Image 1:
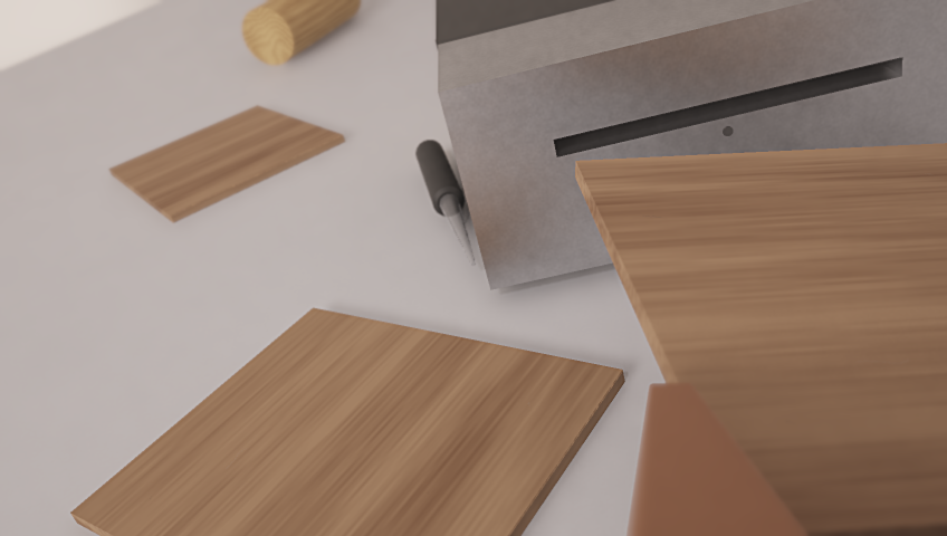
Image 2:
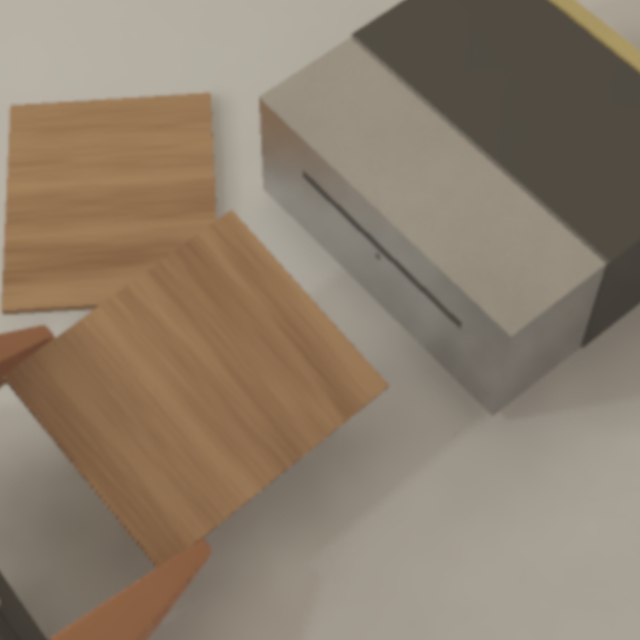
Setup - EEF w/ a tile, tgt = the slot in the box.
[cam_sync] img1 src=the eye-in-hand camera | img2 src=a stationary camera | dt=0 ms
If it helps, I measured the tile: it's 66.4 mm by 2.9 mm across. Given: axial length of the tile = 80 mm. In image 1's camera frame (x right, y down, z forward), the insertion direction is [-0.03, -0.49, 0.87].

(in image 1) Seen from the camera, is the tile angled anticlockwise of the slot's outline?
No

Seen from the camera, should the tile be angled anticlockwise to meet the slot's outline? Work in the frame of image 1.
Yes
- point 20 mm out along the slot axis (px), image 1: (760, 146)

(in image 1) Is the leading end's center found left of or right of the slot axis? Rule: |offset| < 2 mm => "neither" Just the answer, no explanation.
neither

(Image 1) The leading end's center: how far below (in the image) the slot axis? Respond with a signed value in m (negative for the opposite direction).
0.000
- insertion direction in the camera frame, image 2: [0.78, -0.54, 0.30]
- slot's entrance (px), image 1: (725, 108)

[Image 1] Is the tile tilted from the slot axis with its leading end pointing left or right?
left

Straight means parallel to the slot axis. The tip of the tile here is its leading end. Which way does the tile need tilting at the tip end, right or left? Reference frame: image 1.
Right
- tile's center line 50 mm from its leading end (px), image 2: (168, 405)
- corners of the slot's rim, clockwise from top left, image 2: (302, 169), (461, 322), (460, 329), (302, 176)

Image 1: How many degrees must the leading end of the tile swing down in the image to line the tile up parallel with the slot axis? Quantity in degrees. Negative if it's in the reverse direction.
0.1
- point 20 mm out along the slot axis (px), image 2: (324, 285)
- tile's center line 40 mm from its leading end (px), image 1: (895, 281)
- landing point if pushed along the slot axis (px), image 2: (379, 246)
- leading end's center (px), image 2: (308, 297)
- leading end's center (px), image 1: (772, 158)
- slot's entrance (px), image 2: (379, 246)
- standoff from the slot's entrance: 0.026 m
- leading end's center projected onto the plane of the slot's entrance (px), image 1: (725, 107)
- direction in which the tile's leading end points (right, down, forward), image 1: [-0.07, -0.49, 0.87]
